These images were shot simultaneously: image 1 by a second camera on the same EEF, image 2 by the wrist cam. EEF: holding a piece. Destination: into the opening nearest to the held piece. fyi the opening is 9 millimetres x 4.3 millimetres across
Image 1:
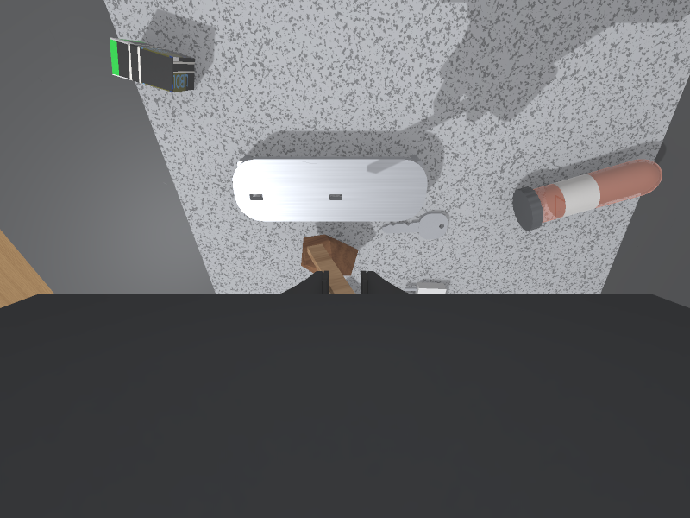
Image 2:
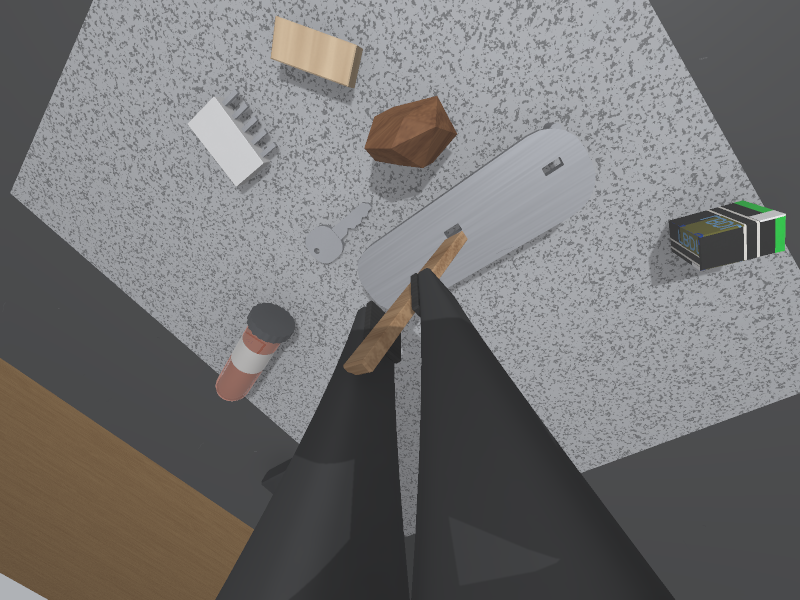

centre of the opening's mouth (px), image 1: [336, 197]
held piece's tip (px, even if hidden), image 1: [314, 247]
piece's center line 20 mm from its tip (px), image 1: [326, 266]
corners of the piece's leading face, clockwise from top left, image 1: [307, 246], [321, 244], [321, 249], [308, 251]
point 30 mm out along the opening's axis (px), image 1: [334, 214]
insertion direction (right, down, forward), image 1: [0.00, -0.52, 0.86]
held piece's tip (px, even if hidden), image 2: [456, 239]
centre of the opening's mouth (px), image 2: [452, 231]
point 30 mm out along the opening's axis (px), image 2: [449, 249]
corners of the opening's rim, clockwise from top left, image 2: [443, 232], [457, 223], [462, 229], [448, 239]
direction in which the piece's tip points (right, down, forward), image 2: [0.46, -0.57, 0.68]
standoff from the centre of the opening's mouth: 55.9 mm
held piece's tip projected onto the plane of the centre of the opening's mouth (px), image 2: [461, 206]
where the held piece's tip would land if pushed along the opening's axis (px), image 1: [321, 208]
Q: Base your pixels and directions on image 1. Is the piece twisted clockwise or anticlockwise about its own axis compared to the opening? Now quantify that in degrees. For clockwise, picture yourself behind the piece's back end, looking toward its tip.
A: 0.0°
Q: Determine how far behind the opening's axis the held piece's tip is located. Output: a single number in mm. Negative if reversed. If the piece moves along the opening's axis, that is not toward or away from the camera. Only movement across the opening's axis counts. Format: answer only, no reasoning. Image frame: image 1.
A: 9.9
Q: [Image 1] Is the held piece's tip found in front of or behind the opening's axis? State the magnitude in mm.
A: 9.9 mm behind
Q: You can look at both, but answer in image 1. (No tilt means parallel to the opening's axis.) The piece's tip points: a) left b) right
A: a
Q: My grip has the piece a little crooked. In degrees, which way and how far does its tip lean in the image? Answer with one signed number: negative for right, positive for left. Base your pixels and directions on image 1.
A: 21.1°
